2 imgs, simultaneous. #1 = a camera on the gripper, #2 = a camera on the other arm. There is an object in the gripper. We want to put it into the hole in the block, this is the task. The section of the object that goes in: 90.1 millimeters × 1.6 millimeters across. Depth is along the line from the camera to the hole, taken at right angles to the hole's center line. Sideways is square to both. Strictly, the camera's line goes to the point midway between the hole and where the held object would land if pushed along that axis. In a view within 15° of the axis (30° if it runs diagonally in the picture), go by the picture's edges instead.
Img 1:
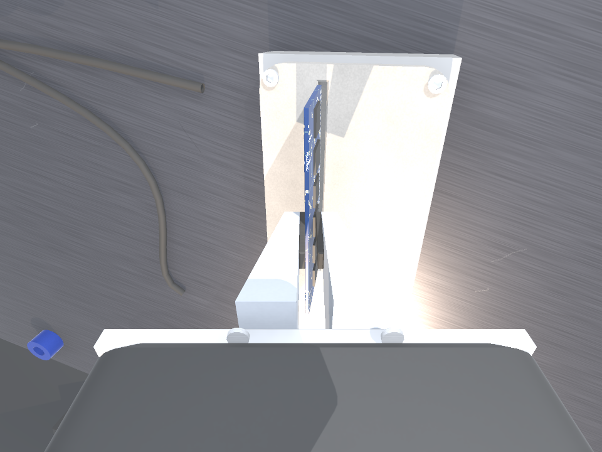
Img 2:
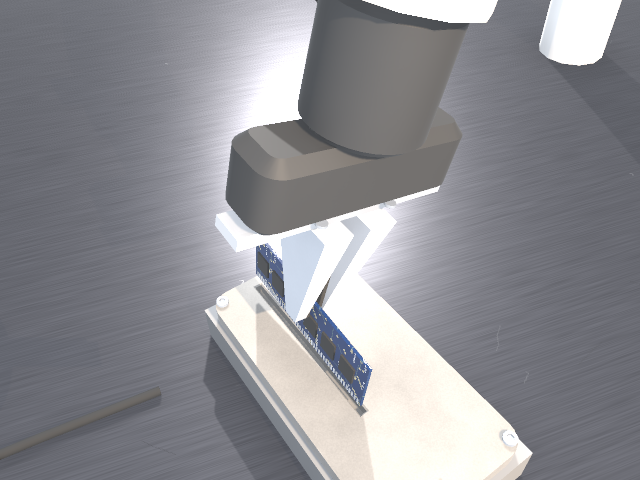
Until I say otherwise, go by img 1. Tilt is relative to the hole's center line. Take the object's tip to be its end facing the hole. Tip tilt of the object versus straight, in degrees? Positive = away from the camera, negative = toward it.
-3°

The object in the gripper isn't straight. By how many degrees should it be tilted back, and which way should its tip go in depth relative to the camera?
3°, tip away from the camera

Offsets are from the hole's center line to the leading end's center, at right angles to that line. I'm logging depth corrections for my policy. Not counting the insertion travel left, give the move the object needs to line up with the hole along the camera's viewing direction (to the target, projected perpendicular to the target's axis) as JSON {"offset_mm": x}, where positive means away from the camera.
{"offset_mm": 1.5}

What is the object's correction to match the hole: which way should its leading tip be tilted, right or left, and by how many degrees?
Right, 5 degrees

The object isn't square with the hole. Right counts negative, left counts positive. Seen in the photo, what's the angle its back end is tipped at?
-5°

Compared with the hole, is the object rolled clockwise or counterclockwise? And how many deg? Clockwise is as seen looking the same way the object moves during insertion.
0°

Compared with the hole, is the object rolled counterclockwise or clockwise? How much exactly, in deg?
0°
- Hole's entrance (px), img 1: (318, 189)
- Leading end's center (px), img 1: (317, 191)
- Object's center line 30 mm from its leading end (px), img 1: (307, 229)
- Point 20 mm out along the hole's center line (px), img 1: (309, 208)
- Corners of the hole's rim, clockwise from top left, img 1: (317, 82), (326, 82), (319, 269), (313, 268)
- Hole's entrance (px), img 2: (305, 343)
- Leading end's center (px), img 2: (304, 333)
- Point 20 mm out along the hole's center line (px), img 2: (304, 318)
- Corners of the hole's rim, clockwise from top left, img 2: (255, 287), (261, 284), (366, 409), (359, 414)
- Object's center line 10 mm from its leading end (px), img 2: (306, 322)
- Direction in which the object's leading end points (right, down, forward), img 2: [-0.08, 0.68, 0.73]
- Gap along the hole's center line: 5.7 mm
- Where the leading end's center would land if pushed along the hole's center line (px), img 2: (305, 340)
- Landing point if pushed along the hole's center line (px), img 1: (320, 186)
